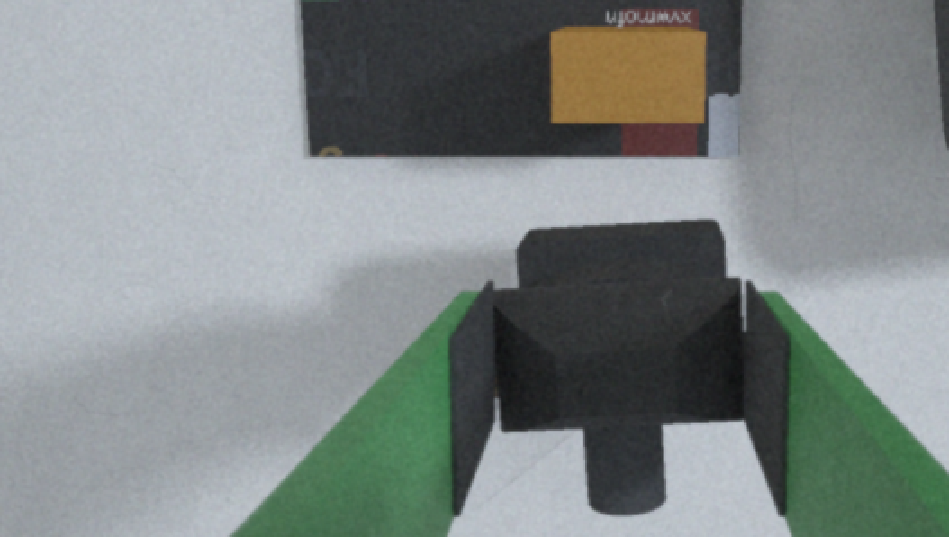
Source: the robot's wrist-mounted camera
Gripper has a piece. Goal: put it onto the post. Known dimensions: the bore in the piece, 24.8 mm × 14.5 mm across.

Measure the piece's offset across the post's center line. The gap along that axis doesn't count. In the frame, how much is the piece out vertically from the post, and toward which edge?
33.6 mm, toward the bottom edge
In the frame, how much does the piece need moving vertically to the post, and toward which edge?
33.6 mm, toward the top edge
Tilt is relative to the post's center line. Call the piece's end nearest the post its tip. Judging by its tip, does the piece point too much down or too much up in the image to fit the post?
down
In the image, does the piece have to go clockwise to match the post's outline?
Yes.
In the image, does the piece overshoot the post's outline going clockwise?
No.
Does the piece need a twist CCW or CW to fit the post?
It needs a 3° twist CW.
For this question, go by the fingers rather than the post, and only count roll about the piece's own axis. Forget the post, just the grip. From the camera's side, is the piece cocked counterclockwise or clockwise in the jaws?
counterclockwise
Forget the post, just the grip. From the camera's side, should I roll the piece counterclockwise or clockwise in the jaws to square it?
clockwise
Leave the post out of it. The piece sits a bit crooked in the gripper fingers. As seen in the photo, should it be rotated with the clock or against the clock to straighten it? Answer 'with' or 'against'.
with
